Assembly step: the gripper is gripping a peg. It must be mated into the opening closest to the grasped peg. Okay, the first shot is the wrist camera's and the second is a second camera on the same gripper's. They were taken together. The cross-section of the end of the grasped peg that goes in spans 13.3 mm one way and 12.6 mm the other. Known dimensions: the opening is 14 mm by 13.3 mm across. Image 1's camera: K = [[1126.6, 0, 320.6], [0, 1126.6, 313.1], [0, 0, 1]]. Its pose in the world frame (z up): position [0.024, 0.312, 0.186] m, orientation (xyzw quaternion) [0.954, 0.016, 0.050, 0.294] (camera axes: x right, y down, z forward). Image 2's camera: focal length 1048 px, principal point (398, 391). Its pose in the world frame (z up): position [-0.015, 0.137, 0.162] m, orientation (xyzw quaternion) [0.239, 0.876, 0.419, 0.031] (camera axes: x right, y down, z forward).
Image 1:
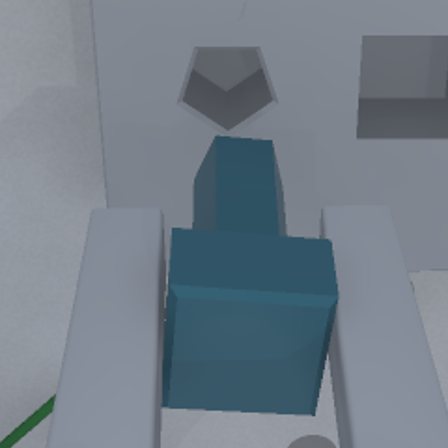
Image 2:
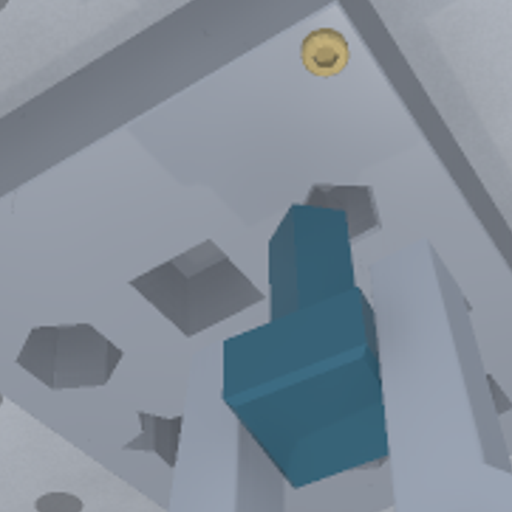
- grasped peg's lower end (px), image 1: (240, 171)
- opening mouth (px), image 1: (227, 88)
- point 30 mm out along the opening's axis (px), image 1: (231, 180)
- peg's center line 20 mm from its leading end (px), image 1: (242, 252)
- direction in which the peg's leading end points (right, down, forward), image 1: [-0.07, -0.64, 0.77]
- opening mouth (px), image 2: (338, 217)
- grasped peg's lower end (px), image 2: (312, 237)
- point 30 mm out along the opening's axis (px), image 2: (360, 345)
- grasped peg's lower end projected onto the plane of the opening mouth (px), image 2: (306, 190)
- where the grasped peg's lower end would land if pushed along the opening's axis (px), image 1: (238, 136)
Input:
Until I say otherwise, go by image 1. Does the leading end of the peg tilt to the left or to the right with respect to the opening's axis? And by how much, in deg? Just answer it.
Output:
0.7 deg right
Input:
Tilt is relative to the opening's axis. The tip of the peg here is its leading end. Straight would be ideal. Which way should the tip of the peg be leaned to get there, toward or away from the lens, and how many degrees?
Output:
Away from the lens, 5.5°
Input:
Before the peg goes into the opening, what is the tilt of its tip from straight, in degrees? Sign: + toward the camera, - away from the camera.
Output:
+5.5°
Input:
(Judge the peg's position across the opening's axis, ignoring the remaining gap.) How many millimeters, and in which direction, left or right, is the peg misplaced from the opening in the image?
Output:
1.2 mm, right
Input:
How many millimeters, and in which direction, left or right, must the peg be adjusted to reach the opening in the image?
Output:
1.2 mm, left
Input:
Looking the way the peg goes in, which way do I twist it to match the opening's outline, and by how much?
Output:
Counterclockwise, 5.9°
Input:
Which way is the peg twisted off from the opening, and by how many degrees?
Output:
Clockwise, 5.9°
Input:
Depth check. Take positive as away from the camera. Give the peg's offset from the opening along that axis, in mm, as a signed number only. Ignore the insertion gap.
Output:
+8.0
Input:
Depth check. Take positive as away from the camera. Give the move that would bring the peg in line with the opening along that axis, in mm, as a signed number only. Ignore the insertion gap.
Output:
-8.0
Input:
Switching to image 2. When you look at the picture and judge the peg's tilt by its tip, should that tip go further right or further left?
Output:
The tip should go further left.
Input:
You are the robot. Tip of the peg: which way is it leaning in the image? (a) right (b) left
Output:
a
